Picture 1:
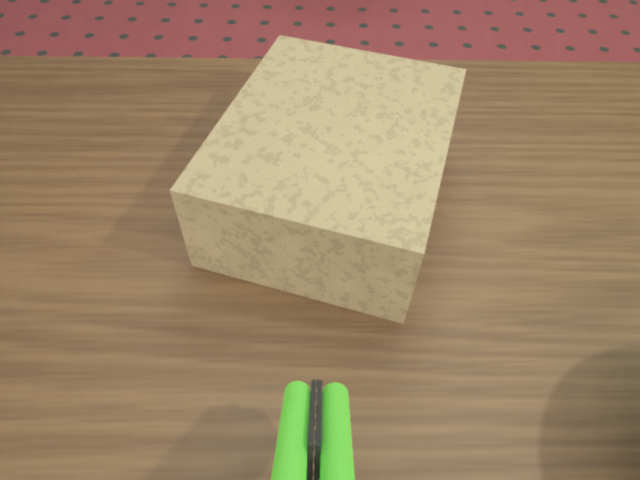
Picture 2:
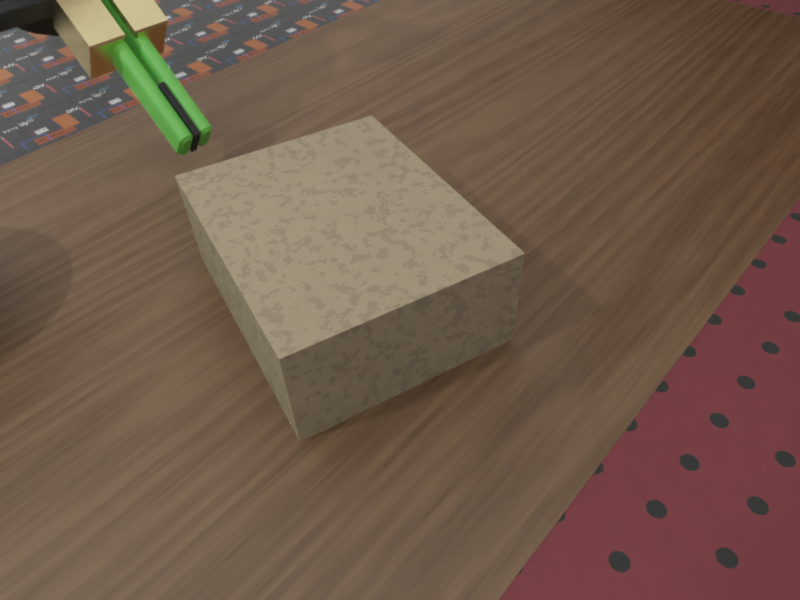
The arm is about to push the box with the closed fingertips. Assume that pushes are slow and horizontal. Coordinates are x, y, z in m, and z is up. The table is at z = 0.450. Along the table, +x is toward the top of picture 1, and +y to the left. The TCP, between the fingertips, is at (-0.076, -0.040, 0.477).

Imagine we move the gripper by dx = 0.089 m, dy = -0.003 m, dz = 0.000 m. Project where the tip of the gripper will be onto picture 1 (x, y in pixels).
(323, 192)

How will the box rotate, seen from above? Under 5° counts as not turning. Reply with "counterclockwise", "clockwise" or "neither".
neither

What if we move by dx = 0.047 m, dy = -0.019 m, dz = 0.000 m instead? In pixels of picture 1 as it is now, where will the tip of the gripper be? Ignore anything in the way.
(369, 277)

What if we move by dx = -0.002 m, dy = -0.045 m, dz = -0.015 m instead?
(455, 431)

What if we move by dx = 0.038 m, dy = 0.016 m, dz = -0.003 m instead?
(269, 302)
